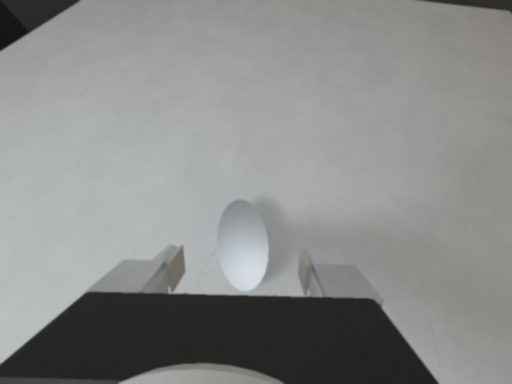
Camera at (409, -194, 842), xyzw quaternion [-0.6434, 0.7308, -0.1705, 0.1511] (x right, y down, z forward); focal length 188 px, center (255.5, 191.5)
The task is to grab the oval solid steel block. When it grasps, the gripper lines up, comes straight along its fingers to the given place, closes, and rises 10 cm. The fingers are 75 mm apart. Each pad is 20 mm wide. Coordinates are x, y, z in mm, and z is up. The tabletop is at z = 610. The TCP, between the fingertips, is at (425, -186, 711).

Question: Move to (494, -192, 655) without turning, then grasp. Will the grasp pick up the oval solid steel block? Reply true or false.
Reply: false

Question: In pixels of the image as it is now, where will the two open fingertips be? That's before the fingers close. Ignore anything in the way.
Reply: (209, 197) and (278, 198)

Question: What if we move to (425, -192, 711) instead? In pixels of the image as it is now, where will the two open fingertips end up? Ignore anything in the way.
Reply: (193, 257) and (306, 259)

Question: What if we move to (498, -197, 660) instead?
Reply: (214, 192) and (283, 193)

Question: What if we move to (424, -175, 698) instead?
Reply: (175, 263) and (279, 265)

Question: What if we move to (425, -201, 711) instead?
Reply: (206, 255) and (320, 258)

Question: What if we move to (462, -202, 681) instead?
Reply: (215, 216) and (299, 218)

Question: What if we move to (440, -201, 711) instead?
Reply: (206, 232) and (314, 234)

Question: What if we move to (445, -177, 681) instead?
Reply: (186, 239) and (274, 241)

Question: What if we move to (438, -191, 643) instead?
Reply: (213, 252) and (287, 254)
